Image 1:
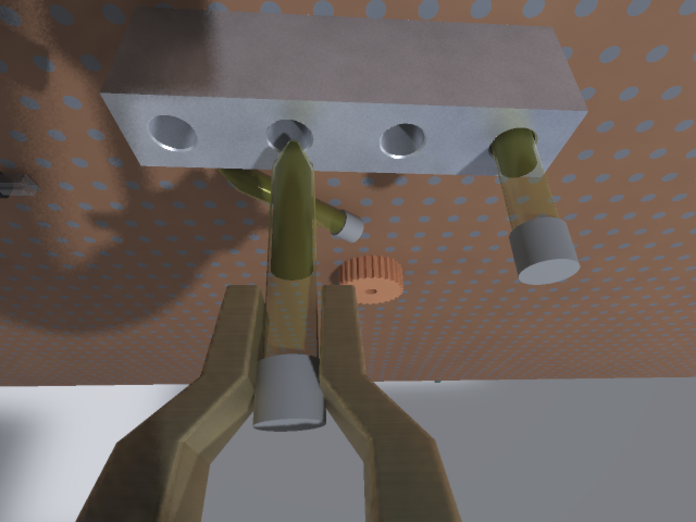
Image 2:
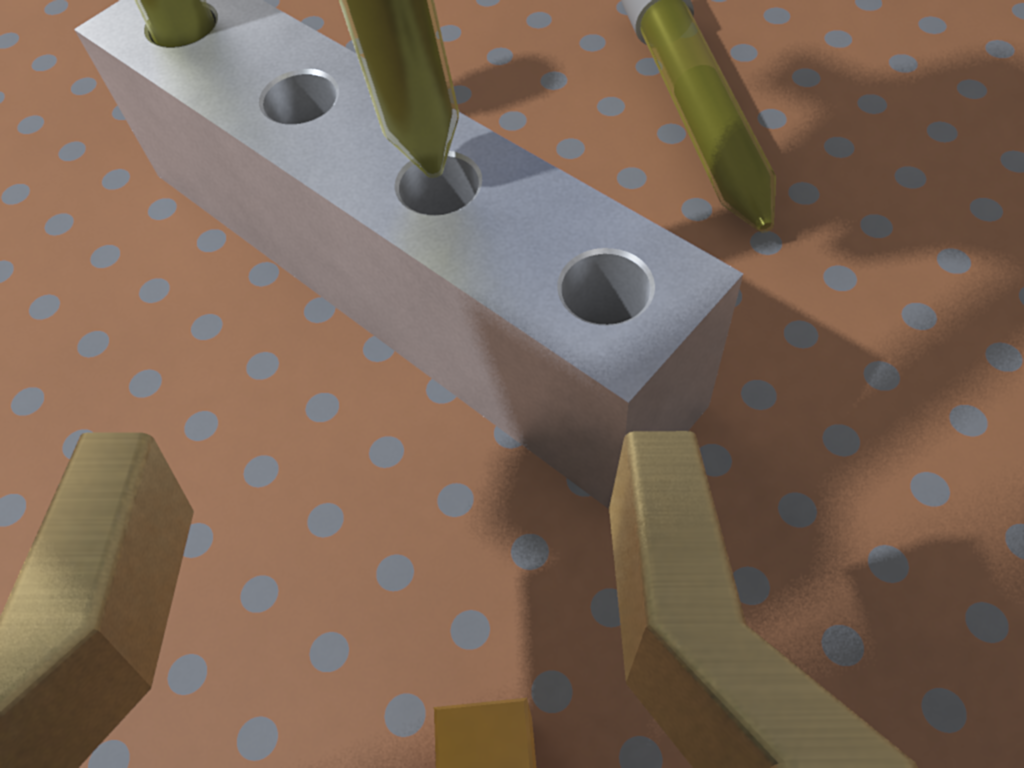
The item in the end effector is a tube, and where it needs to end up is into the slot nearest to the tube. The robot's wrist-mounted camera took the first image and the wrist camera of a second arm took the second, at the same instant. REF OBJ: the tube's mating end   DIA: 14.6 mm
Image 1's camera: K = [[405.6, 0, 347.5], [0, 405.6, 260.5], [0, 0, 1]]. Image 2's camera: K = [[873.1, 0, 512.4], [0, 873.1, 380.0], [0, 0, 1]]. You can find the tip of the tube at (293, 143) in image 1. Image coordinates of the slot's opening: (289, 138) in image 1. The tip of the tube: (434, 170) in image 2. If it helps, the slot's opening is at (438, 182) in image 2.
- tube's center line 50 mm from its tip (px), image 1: (292, 261)
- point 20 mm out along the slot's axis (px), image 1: (286, 181)
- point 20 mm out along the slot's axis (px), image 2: (422, 102)
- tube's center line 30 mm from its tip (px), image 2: (398, 42)
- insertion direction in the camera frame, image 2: [0.06, 0.52, 0.85]
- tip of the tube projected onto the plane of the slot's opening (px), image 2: (435, 176)
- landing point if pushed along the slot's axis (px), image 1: (293, 139)
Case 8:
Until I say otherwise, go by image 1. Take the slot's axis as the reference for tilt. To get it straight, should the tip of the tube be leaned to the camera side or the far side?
Lean it 2° to the camera side.
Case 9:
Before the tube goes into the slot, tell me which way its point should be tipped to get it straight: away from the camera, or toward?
Toward
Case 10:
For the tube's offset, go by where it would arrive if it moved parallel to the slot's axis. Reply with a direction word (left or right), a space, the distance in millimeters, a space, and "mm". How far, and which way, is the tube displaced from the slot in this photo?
right 2 mm
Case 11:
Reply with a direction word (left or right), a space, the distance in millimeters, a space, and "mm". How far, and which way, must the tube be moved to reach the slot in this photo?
left 2 mm
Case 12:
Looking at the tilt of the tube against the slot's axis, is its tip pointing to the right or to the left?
left
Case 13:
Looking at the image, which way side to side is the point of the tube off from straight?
Left
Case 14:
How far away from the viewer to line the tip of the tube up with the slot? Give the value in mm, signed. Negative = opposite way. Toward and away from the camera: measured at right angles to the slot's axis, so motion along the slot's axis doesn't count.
-1
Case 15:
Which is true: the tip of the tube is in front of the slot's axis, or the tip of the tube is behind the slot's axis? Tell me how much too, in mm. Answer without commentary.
behind, 1 mm
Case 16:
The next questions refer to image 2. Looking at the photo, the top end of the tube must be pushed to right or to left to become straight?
right
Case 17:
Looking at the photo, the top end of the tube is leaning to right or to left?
left
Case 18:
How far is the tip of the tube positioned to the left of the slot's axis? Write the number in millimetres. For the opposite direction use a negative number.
0
